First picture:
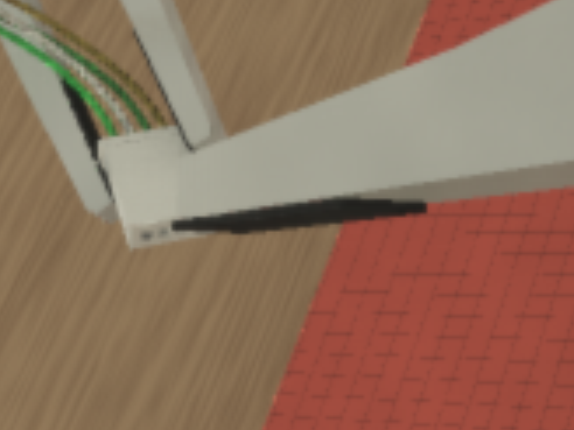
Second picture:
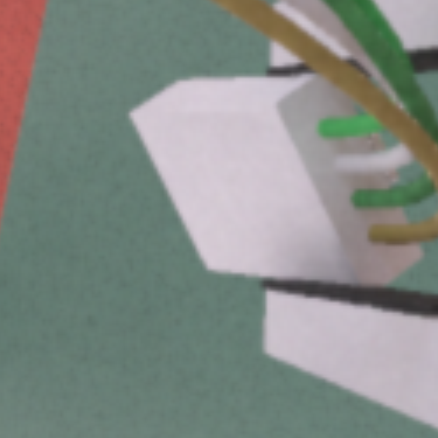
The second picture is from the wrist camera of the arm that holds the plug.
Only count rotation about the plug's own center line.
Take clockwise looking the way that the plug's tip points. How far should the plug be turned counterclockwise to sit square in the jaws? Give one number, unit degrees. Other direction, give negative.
-32

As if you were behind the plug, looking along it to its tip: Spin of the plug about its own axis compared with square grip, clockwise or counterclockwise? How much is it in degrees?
counterclockwise, 32 deg
